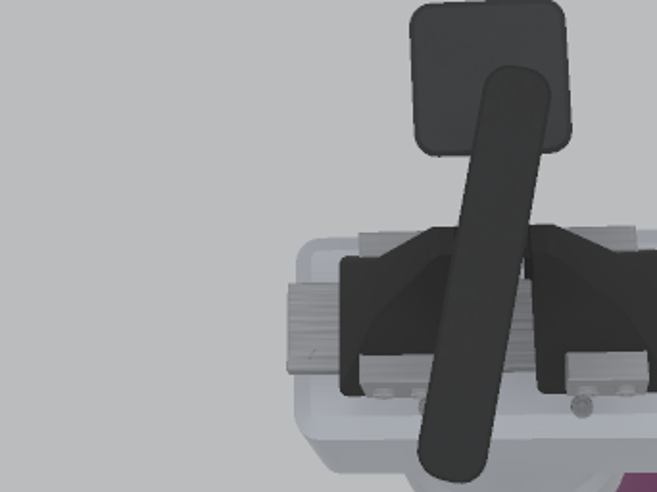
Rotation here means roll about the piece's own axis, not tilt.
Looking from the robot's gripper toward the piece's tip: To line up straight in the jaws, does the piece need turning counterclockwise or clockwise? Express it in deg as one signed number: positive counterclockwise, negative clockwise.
-13
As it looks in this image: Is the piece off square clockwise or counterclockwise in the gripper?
Clockwise
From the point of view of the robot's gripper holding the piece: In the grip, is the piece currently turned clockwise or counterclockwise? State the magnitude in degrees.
Counterclockwise, 13°
